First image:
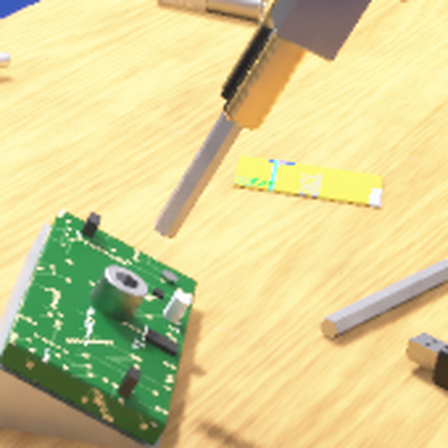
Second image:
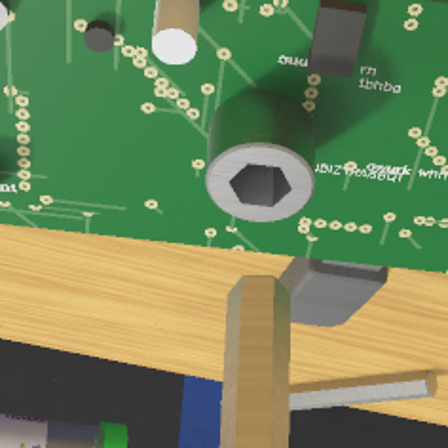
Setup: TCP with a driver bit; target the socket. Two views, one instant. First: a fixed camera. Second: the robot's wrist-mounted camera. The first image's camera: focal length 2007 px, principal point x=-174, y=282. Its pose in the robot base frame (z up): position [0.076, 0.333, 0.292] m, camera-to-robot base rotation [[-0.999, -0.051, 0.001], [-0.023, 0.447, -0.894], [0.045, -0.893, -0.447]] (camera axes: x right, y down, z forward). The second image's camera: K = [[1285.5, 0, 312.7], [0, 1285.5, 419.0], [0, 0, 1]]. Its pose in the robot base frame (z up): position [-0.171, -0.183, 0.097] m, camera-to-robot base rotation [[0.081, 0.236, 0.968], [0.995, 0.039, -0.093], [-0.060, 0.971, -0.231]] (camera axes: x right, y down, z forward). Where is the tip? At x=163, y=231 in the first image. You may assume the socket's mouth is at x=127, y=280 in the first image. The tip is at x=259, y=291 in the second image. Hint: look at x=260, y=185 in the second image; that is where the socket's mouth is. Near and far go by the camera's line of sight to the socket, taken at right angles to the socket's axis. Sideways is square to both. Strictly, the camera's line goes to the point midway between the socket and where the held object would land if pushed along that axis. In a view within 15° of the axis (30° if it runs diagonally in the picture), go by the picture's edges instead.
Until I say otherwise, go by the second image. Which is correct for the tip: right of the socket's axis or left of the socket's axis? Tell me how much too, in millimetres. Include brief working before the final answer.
Tip at x=259, y=291, socket at x=260, y=185
Gap along the axis ≈ 19.6 mm
Pushed straight in, it lands at x=262, y=177
Its miss has a component of 2.1 px right
Scale that way ≈ 7.58 px/mm
Offset = 2.1 / 7.58 = 0.3 mm
=> Right, 0.3 mm
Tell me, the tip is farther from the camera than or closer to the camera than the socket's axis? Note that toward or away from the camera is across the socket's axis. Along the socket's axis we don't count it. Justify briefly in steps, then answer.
The second image: tip at x=259, y=291, socket at x=260, y=185
The first image: tip at x=163, y=231, socket at x=127, y=280
Let g be the gap along the axis, d the offset away from the second image's camera, and s the offset to the right in the second image
s ≈ 0.3 mm
In the second image it looks 12.7 mm out along the axis: 0.7 g + 0.71 d = 12.7
In the first image it looks 17.8 mm out along the axis: 0.9 g - 0.09 d - 0.42 s = 17.8
Solving: g = 19.8 mm, d = -1.6 mm
=> Closer
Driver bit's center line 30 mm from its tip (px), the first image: x=213, y=150
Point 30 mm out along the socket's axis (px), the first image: x=175, y=201
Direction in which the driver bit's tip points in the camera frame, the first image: [-0.40, 0.77, 0.49]
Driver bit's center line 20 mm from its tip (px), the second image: x=254, y=424
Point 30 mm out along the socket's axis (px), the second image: x=254, y=365
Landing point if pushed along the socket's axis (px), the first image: x=131, y=282
